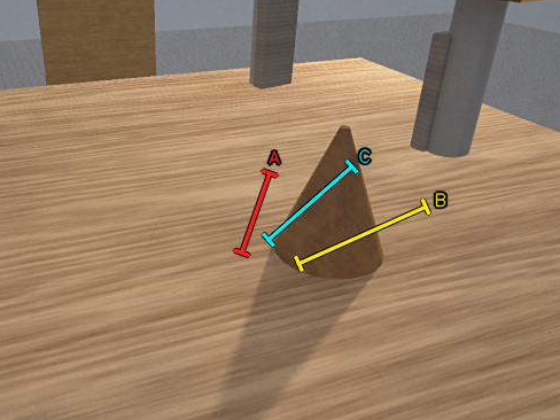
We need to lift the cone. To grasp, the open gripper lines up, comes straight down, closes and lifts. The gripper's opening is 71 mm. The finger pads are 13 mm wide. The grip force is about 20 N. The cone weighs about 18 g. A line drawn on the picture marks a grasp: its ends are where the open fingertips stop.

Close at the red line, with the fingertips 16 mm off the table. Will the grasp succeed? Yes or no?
No
